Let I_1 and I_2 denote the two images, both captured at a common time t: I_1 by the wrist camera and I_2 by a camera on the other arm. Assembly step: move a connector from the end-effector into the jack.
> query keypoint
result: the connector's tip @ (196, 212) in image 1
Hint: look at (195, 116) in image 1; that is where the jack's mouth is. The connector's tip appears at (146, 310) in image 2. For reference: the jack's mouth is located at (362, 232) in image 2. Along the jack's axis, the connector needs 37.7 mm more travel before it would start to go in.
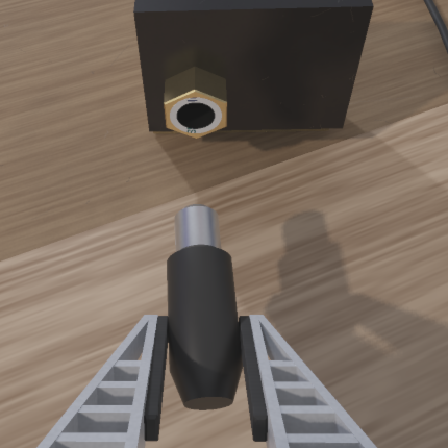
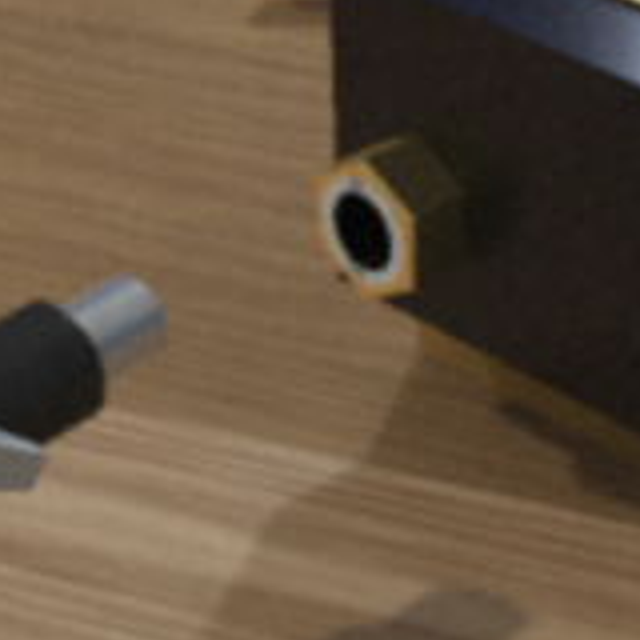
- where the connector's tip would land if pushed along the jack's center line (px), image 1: (195, 107)
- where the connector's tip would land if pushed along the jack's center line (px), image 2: (362, 207)
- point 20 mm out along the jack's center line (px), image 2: (253, 285)
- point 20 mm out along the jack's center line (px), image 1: (195, 167)
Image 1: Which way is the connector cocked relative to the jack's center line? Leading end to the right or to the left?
left
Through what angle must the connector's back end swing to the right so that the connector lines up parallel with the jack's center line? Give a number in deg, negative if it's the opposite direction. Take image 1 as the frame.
-3
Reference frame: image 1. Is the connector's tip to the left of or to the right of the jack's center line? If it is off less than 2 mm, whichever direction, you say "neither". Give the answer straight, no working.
neither
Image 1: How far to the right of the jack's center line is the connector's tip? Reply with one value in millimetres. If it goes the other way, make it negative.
0.0
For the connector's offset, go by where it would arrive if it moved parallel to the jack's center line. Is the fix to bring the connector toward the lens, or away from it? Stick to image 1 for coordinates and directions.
Away from the lens, 3.8 mm.
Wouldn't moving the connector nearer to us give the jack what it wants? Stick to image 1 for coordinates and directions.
No
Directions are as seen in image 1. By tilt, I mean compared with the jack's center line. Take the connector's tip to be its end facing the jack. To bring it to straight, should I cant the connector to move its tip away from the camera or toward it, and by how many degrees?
Tip away from the camera, 2°
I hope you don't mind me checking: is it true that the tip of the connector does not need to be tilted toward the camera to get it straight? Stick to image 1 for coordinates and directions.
Yes
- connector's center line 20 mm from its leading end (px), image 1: (200, 285)
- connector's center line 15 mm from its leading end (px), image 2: (56, 363)
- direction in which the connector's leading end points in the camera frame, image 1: [-0.05, -0.78, 0.63]
